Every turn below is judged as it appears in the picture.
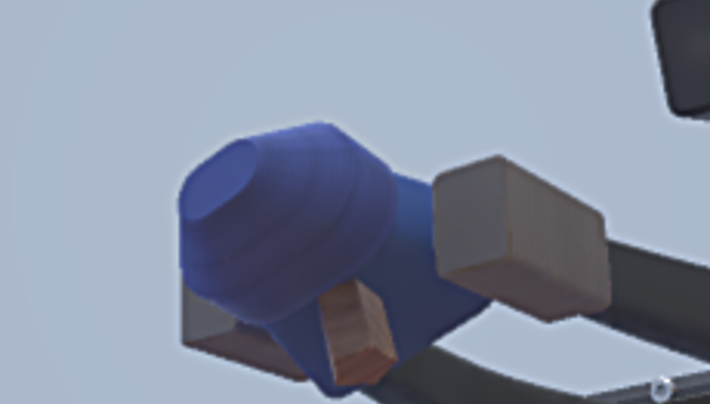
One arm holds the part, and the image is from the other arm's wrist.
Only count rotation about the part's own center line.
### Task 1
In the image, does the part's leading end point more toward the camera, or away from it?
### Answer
toward
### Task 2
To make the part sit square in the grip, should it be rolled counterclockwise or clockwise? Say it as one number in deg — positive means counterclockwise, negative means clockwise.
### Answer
-19.3
